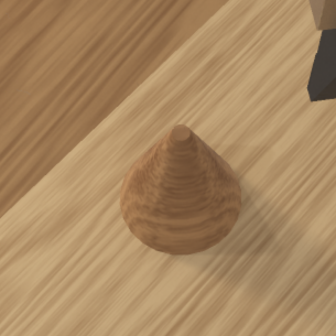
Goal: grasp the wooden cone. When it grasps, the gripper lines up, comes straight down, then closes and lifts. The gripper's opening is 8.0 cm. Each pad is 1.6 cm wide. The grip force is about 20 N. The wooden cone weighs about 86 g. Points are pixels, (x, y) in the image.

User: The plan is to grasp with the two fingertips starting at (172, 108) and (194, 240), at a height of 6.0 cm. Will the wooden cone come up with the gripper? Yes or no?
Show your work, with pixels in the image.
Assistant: Way in: clear.
The fingers overlap it by 2.6 cm from their tips.
Width at the pads: 2.8 cm
Once gripped, the pads press on it about 20° from head-on.
Weight: about 86 g
Center of mass: (180, 180), 0.1 cm horizontally from the middle of where it's gripped
The pads can hold that.
Answer: Yes
